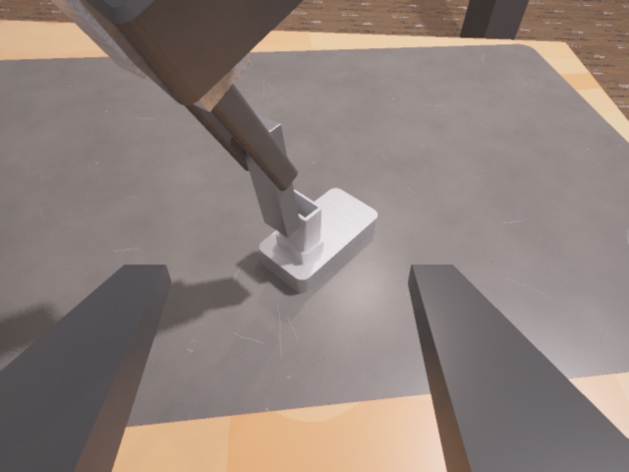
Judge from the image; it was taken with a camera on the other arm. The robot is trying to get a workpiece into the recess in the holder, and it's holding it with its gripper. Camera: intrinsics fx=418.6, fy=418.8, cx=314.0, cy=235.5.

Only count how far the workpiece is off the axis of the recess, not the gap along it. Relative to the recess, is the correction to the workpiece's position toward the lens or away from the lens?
Away from the lens
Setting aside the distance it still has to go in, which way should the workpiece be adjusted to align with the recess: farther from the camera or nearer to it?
Farther
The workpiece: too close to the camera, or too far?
Too close
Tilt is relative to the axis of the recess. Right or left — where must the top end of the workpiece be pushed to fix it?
It must be pushed to the right.
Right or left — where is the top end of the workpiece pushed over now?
It is pushed over to the left.
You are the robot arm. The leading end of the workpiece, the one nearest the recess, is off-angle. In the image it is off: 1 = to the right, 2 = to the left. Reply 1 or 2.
1
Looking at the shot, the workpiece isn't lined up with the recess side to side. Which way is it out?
Left
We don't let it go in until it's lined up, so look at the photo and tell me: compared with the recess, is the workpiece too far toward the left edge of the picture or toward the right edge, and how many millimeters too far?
Toward the left edge, 9.1 mm
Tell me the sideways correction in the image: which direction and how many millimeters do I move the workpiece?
Right, 9.1 mm
